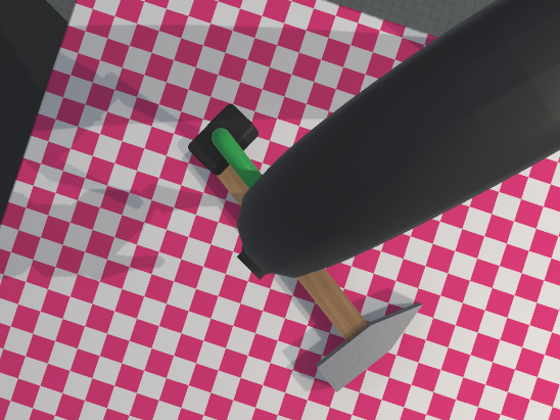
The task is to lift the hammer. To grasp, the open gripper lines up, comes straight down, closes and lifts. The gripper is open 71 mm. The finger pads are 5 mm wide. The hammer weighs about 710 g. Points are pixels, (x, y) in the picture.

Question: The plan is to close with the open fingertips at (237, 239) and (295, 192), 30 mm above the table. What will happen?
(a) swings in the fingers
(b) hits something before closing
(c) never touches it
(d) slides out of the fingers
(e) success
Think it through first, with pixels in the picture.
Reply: Way in: clear.
Between the pads: nothing. They close 8 mm short of it.
Answer: c
